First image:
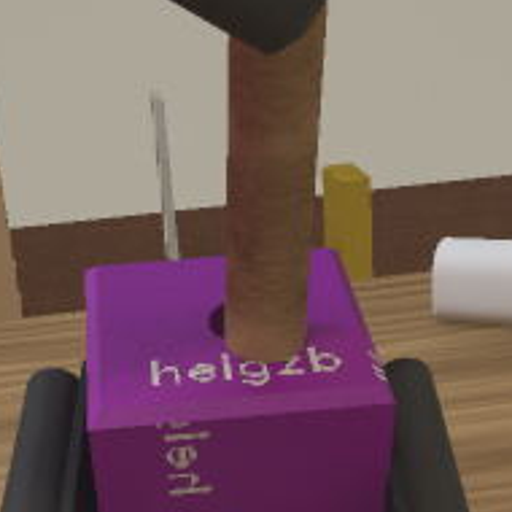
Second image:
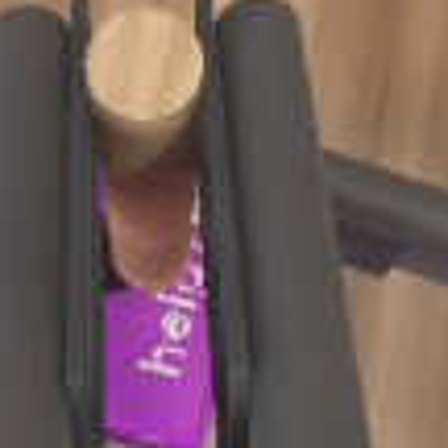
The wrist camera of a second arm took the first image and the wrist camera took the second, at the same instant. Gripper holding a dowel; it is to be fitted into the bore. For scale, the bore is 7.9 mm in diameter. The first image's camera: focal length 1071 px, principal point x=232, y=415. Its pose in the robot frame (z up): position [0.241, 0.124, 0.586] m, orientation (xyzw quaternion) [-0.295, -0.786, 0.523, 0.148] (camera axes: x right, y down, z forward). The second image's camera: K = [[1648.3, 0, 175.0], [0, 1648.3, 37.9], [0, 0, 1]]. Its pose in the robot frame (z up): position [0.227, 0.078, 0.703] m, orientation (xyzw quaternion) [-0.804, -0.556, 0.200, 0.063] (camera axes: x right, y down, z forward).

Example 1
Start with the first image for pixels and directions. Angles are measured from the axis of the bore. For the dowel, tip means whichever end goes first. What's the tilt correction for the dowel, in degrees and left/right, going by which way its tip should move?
2° right
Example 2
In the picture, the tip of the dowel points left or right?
left
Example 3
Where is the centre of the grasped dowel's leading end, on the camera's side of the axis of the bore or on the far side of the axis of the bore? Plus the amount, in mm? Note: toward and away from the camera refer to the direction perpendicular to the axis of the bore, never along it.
Camera's side, 4 mm
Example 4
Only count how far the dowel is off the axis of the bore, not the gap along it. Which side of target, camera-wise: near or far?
Near.
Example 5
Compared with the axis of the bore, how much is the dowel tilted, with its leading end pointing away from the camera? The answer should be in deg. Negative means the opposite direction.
-1
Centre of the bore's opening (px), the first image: x=248, y=320
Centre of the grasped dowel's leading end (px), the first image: x=264, y=339
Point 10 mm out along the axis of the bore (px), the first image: x=247, y=230
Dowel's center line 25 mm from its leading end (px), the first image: x=274, y=83
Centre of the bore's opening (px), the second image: x=110, y=253
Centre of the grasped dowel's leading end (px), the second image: x=152, y=251
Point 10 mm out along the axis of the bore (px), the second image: x=106, y=234
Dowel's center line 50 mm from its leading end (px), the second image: x=146, y=99
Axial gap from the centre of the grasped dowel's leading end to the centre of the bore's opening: 0 mm
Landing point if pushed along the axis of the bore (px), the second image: x=152, y=252
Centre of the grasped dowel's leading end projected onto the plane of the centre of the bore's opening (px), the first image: x=264, y=342
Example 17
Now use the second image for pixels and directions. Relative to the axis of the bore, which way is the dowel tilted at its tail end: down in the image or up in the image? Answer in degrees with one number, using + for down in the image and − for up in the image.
-2
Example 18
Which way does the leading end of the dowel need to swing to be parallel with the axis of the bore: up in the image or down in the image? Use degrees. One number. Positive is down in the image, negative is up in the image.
-2
